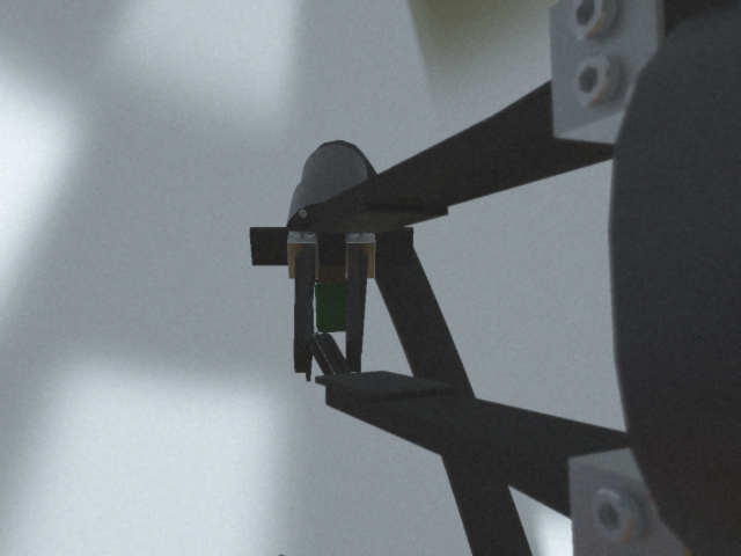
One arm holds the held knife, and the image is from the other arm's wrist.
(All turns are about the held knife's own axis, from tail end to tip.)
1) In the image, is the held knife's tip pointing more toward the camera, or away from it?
toward
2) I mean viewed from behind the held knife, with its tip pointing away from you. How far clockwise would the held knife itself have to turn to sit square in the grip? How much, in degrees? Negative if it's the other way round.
-29
